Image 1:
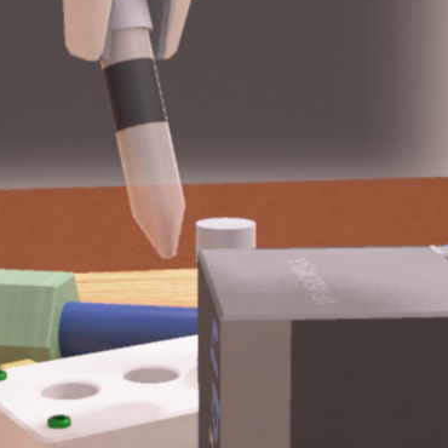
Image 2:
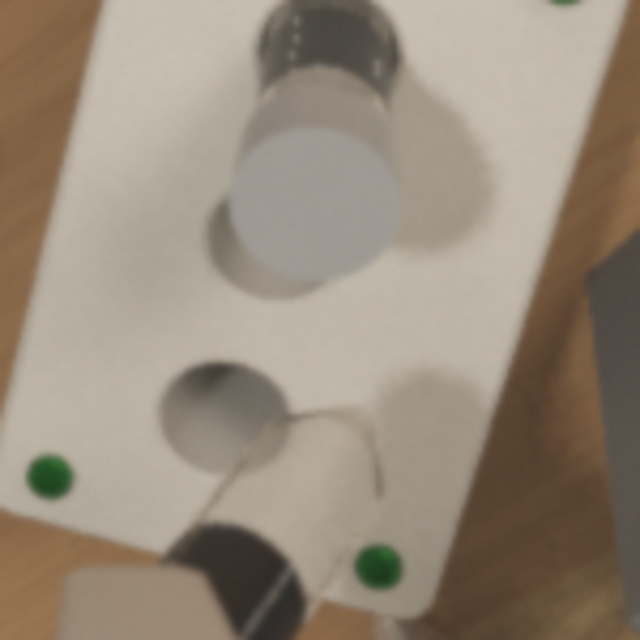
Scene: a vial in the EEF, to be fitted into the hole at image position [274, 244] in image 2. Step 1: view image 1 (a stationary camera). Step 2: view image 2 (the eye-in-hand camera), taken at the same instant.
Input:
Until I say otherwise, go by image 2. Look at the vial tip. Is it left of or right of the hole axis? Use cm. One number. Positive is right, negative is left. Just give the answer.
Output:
0.78

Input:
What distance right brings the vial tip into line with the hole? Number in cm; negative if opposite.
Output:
-0.78

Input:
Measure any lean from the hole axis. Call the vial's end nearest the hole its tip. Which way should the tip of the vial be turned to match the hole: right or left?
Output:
Left

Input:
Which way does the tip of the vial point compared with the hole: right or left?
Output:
Right

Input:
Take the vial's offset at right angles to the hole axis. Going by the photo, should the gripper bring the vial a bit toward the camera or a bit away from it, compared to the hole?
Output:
A bit toward the camera, 1.5 mm.

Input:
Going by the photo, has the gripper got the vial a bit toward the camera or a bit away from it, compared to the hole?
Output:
A bit away from the camera, 1.5 mm.

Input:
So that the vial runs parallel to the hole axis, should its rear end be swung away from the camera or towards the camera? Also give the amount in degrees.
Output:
towards, 1°
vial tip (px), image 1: (169, 257)
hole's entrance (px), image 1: (150, 373)
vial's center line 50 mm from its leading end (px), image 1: (116, 9)
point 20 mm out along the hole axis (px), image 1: (149, 277)
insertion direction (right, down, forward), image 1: [0.01, 0.99, 0.15]
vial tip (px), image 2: (357, 419)
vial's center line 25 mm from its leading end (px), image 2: (238, 584)
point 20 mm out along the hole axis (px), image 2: (261, 356)
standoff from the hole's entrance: 2.57 cm
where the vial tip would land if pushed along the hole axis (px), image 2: (365, 268)
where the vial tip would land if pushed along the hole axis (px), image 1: (170, 384)
